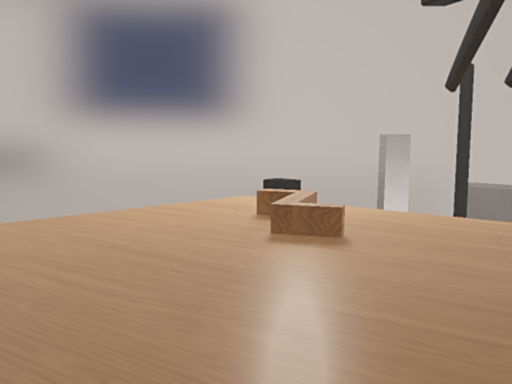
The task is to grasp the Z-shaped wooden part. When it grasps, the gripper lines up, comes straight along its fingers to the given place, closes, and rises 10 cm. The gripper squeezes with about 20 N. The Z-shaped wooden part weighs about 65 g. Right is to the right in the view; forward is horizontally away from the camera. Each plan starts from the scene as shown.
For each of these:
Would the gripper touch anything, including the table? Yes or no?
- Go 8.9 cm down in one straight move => No
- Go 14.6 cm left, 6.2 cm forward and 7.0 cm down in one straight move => No
